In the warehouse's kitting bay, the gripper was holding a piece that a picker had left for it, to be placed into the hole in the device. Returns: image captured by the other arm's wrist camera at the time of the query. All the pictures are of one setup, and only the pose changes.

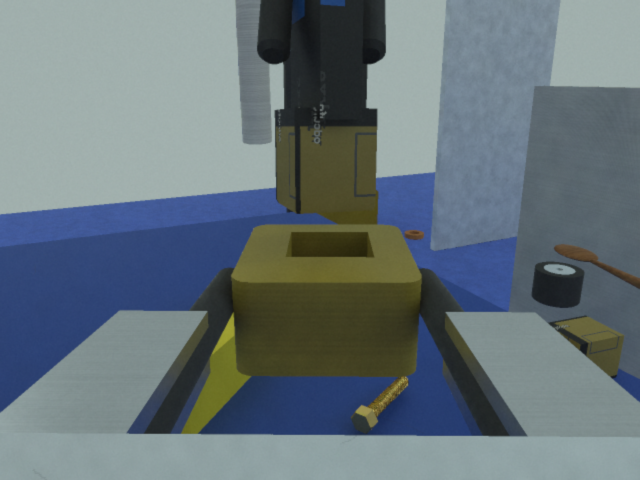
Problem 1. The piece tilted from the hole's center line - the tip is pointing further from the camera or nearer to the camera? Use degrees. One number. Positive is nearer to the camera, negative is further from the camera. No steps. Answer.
5
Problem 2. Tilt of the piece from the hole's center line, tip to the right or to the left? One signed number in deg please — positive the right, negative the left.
0
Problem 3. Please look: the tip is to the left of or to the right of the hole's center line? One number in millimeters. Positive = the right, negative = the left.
-2
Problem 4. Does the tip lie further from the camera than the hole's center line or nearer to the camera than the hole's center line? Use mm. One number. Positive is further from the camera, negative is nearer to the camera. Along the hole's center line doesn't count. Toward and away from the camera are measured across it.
0
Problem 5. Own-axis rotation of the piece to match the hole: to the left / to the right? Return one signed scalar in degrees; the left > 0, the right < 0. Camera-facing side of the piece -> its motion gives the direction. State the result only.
18
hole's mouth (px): x=329, y=243
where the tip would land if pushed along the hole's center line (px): x=323, y=243
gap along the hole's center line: 12 mm

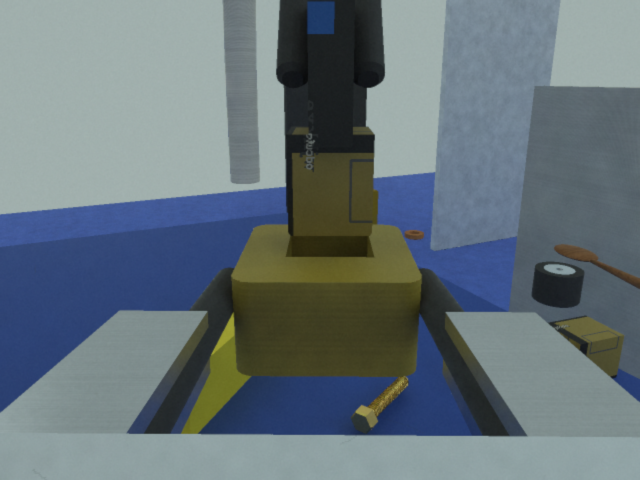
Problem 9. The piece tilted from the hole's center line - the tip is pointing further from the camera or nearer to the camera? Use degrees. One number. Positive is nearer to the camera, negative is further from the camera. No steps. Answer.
0
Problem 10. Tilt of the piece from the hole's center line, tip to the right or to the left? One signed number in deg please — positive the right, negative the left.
0
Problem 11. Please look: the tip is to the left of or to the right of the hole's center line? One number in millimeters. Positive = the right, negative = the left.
0
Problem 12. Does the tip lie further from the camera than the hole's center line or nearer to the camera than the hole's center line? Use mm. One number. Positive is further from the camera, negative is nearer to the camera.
0
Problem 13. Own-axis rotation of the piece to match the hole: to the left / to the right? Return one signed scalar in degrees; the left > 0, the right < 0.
0
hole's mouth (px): x=329, y=243
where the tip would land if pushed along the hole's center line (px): x=329, y=243
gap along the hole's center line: 6 mm

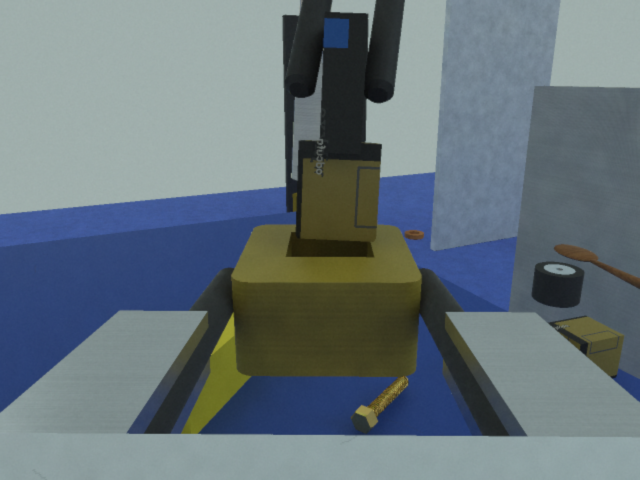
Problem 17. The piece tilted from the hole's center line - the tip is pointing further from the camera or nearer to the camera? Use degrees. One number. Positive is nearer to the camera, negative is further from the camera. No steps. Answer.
6
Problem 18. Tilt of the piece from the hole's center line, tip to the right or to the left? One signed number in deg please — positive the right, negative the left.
-2
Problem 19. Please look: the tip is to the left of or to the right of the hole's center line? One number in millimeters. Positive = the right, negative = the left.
2
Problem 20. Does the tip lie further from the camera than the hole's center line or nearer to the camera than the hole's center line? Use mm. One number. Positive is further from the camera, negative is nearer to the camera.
5
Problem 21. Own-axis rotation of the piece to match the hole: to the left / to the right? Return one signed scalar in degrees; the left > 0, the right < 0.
-1
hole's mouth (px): x=329, y=243
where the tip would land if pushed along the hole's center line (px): x=335, y=238
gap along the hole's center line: 2 mm

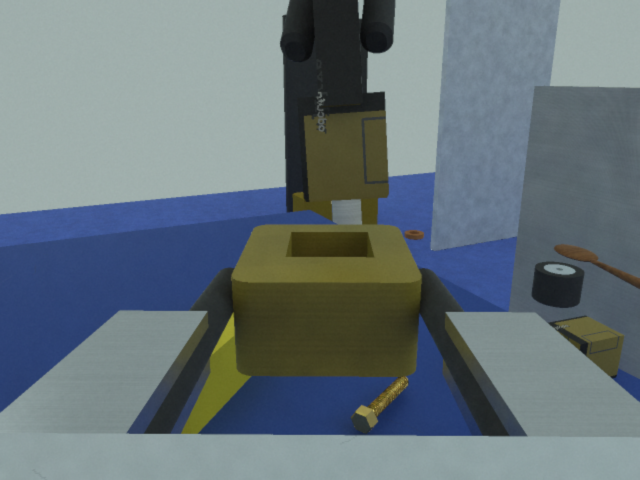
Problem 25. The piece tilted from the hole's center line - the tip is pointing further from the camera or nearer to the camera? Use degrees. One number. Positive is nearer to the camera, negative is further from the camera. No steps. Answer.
9
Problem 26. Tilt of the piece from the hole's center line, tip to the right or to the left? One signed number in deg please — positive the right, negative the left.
4
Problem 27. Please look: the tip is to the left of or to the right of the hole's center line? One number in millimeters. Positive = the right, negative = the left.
5
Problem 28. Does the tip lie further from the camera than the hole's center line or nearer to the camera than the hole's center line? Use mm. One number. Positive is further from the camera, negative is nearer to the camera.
0
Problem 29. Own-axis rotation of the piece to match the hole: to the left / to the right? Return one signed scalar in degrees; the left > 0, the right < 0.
-4
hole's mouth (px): x=329, y=243
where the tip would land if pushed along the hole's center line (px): x=347, y=243
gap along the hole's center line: 14 mm

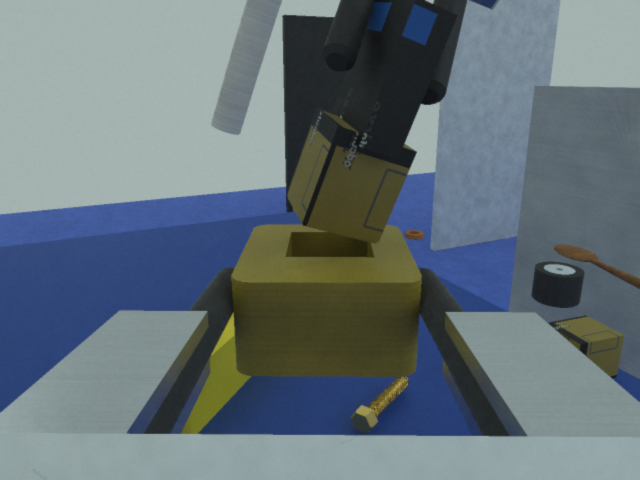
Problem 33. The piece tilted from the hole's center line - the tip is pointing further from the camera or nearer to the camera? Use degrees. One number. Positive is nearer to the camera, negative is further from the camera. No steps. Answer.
-2
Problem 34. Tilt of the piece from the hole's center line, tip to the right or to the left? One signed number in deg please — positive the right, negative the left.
-20
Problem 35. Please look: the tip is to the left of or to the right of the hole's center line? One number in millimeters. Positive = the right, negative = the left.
0
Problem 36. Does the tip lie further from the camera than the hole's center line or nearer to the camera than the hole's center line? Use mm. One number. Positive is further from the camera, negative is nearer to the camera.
-3
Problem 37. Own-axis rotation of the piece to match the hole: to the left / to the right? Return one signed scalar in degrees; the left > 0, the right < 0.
16
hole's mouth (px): x=329, y=243
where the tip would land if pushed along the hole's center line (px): x=329, y=246
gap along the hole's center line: 8 mm

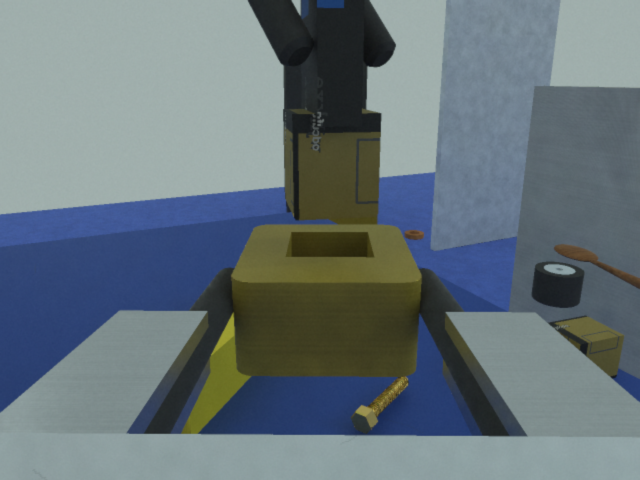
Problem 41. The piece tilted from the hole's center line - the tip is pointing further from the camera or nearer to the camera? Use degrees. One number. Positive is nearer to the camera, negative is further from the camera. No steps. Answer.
0
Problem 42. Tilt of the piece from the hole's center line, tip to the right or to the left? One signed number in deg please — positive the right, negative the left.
0
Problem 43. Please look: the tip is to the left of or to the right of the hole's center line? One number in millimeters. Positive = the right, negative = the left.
0
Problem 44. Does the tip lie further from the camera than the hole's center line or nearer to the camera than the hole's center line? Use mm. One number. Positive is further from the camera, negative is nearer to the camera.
-2
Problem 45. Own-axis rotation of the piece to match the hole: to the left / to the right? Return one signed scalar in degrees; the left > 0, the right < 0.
10
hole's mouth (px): x=329, y=243
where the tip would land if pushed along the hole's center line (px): x=328, y=245
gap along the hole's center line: 11 mm

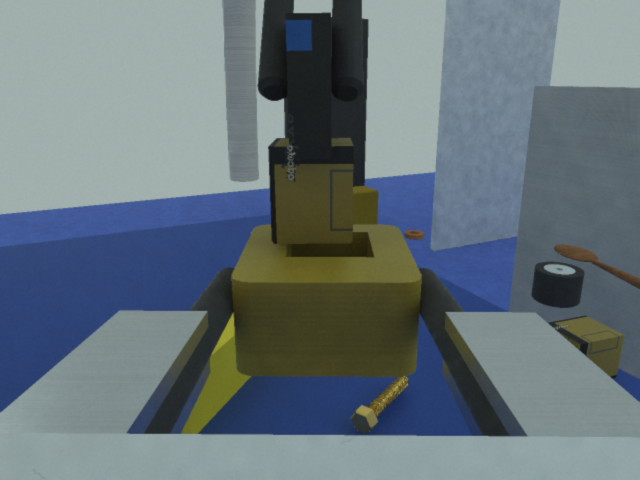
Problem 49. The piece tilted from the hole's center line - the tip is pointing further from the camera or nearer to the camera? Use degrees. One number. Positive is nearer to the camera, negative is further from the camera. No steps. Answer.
1
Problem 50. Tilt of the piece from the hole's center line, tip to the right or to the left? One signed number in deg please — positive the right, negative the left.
0
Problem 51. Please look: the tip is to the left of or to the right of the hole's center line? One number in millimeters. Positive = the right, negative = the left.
-5
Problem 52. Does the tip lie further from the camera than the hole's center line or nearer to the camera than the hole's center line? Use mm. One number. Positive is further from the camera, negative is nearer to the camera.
4
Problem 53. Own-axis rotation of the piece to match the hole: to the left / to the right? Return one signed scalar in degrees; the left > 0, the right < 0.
0
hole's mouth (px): x=329, y=243
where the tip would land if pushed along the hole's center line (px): x=313, y=239
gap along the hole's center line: 2 mm

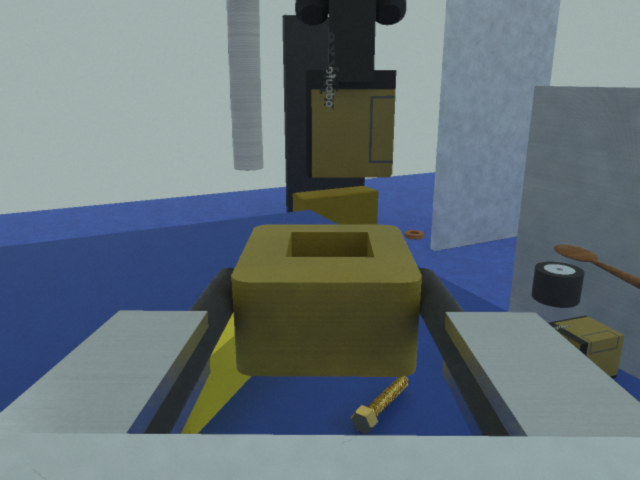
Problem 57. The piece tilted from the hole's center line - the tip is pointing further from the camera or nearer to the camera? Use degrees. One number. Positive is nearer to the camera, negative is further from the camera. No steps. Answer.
0
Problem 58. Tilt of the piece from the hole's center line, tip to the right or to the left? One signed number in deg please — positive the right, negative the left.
0
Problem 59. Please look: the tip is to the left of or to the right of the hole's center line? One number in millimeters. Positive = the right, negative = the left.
5
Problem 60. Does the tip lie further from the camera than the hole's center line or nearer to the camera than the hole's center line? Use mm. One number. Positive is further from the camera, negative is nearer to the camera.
2
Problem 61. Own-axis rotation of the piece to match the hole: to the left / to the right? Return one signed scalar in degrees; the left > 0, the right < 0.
0
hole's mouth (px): x=329, y=243
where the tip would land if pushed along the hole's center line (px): x=346, y=241
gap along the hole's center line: 22 mm
